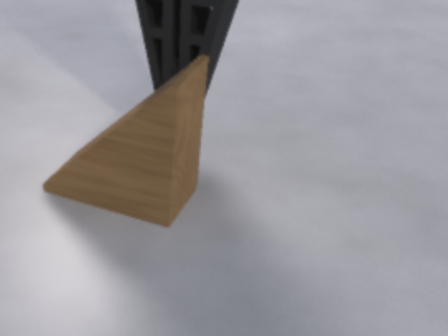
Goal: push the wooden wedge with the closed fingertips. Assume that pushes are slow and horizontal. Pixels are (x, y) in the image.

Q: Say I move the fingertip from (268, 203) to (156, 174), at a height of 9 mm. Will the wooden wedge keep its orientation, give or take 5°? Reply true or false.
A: true
